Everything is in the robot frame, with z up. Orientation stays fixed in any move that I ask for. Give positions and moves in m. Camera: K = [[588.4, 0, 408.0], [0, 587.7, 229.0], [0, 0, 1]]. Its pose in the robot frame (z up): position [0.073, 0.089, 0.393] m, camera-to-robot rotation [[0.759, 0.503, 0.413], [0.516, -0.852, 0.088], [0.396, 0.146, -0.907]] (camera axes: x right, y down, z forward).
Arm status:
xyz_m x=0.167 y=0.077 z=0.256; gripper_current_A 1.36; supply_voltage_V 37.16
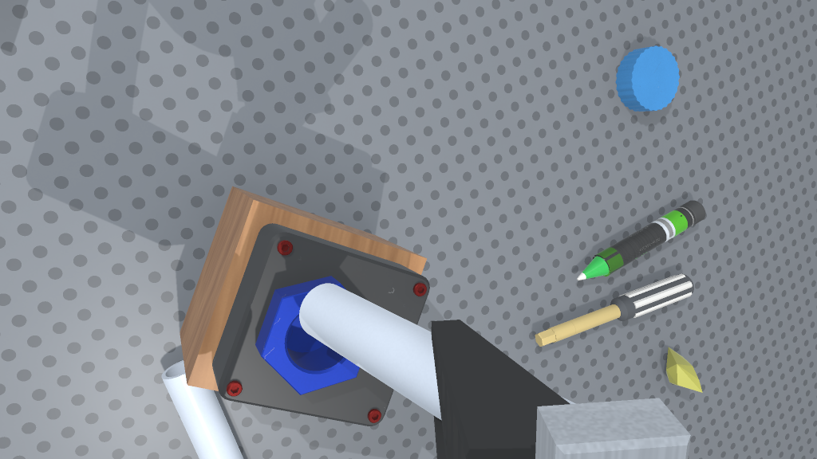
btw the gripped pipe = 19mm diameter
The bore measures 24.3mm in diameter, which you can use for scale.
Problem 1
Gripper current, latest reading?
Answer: 1.36 A
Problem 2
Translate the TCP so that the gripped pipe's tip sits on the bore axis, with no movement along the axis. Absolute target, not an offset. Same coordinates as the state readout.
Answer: x=0.176 y=0.066 z=0.256
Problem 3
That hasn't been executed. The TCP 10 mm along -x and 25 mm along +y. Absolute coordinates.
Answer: x=0.157 y=0.102 z=0.256
